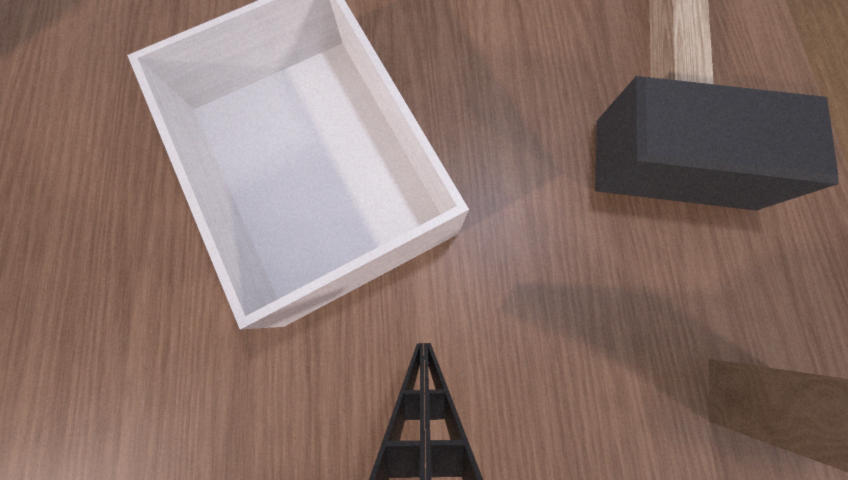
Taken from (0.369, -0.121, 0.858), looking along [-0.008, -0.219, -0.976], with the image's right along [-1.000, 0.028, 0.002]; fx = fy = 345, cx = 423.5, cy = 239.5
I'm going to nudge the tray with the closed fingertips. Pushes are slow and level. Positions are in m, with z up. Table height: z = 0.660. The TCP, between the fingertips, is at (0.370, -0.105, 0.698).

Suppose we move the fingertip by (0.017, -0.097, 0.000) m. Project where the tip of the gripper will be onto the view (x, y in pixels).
(385, 152)

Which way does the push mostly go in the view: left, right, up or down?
up

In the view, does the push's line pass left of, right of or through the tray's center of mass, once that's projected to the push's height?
Right of it

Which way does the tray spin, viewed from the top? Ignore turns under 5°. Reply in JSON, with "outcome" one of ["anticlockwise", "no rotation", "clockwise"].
{"outcome": "anticlockwise"}

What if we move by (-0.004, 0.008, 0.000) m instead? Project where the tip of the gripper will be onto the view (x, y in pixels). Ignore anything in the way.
(434, 372)

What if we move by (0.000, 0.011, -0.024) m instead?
(424, 370)

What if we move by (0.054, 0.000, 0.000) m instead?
(301, 356)
